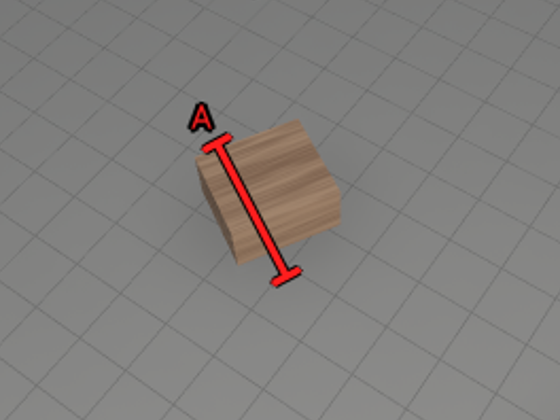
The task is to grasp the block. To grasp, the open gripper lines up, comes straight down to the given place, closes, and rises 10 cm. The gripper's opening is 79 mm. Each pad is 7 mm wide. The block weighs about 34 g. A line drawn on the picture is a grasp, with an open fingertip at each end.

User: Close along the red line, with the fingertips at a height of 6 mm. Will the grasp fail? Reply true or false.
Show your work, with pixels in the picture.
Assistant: Open fingertips: (216, 143) and (286, 276)
Way in: clear.
The fingers overlap it by 20 mm from their tips.
Width at the pads: 43 mm
Once gripped, the pads press on it head-on.
Weight: about 34 g
Center of mass: (268, 191), 9 mm horizontally from the middle of where it's gripped
The pads can hold that.
Answer: false
